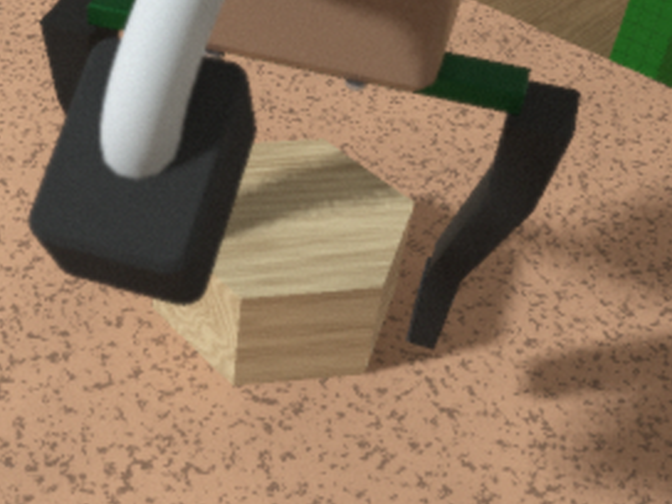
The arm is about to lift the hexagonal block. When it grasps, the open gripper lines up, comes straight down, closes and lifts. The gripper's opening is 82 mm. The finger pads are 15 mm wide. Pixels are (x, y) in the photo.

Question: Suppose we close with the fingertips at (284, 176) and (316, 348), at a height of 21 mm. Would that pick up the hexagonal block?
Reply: Yes.
